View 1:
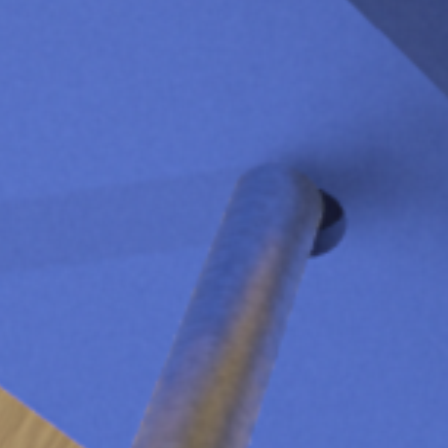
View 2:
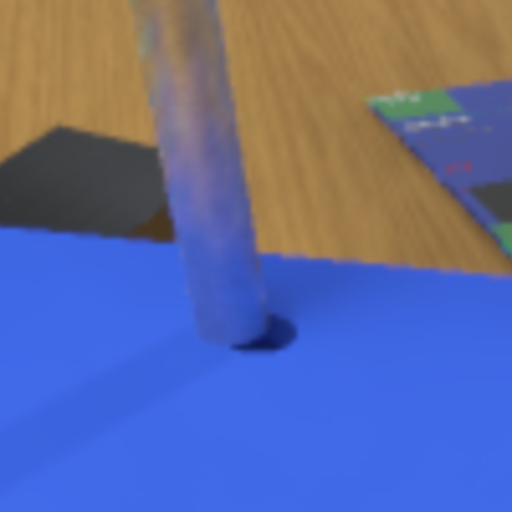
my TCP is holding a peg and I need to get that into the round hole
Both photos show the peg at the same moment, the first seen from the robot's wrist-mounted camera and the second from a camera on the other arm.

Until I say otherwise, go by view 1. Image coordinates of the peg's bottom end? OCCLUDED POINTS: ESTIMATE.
(277, 203)
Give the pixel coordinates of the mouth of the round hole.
(299, 222)
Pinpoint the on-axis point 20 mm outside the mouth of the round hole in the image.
(283, 330)
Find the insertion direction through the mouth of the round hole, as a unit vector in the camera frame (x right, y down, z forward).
[0.18, -0.71, 0.68]
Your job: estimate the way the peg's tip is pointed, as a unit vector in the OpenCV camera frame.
[0.29, -0.69, 0.66]
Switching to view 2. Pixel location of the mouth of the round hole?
(260, 333)
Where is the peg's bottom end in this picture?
(232, 324)
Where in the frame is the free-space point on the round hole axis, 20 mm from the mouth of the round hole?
(254, 214)
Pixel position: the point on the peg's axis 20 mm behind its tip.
(211, 209)
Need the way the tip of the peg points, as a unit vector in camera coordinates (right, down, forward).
[0.05, 0.75, 0.66]
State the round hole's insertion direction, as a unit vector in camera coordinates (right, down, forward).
[-0.04, 0.78, 0.62]
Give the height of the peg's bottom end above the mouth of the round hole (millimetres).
0.8
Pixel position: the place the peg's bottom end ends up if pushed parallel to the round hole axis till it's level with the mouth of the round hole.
(232, 328)
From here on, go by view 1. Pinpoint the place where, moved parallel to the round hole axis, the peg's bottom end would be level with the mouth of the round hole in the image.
(277, 199)
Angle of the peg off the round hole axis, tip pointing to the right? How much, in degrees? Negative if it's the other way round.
+6
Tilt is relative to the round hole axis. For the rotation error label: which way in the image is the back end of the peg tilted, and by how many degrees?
Left, 6°
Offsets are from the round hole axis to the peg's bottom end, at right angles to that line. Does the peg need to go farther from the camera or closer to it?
Farther from the camera, by 3.1 mm.
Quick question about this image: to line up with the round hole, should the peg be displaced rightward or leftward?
It should be displaced rightward.
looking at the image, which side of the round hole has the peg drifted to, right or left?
left
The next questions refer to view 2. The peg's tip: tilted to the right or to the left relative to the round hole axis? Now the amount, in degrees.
6 degrees right
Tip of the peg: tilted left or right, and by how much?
Right by 6°
